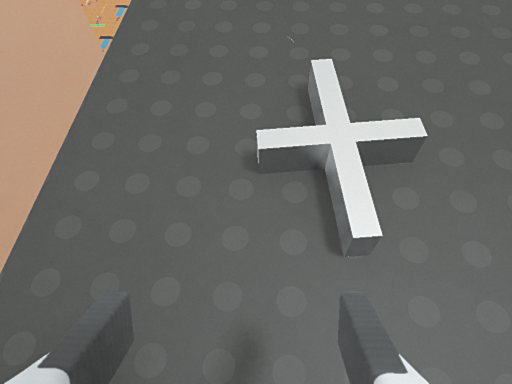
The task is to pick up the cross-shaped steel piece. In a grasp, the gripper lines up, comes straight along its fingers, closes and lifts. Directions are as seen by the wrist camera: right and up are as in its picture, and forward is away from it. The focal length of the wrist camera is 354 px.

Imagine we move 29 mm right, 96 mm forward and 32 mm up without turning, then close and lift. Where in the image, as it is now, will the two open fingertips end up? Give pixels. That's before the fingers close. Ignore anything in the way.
(242, 200) and (349, 200)

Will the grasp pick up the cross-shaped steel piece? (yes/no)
no

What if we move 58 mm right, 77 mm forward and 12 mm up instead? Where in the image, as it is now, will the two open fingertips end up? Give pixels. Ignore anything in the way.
(297, 240) and (416, 240)

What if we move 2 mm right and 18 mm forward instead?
(157, 298) and (333, 300)

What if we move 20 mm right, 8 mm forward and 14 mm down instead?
(203, 353) and (396, 356)
